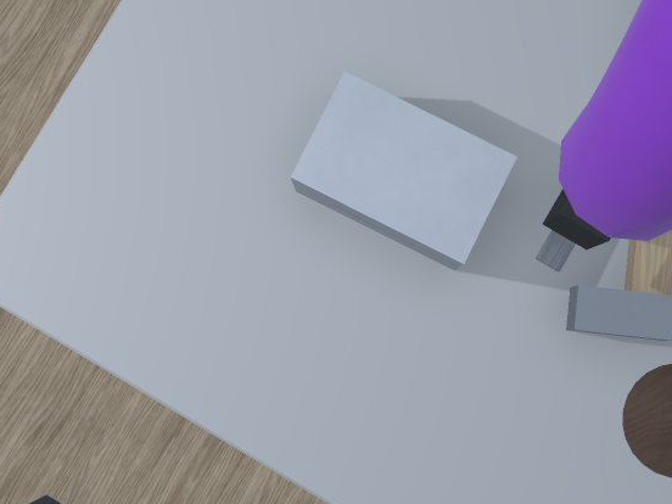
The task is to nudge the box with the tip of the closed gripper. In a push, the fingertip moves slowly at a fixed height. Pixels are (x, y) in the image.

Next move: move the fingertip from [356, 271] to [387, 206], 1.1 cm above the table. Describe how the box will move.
It slides along with almost no turn.
